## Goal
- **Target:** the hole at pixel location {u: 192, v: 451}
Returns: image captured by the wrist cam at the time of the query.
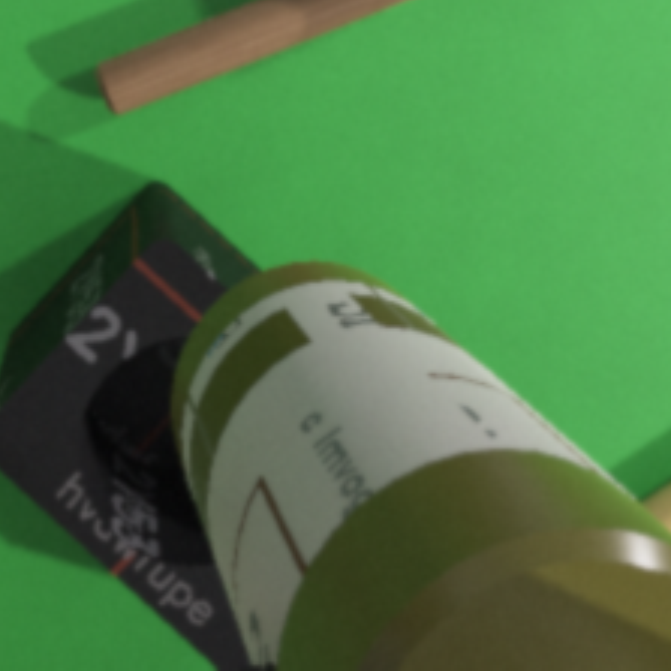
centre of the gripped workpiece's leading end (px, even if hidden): (305,395)
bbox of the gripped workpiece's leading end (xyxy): [181, 268, 426, 521]
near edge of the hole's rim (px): (164,340)
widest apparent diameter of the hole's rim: 230 px
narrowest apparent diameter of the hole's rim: 228 px
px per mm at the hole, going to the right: 4.5
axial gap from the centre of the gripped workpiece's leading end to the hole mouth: 42.5 mm
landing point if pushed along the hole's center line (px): (273,314)
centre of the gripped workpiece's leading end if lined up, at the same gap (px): (206,563)

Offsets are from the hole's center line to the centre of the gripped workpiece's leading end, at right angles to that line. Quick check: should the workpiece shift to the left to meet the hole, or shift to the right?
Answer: It should shift to the left.

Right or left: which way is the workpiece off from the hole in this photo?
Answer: It's off to the right.

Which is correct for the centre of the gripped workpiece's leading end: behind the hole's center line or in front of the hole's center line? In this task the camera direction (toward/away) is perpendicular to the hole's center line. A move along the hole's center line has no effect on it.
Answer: in front

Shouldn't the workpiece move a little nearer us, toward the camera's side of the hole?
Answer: No

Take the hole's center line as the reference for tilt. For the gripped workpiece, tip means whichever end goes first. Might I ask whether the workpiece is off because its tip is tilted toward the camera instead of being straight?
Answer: Yes
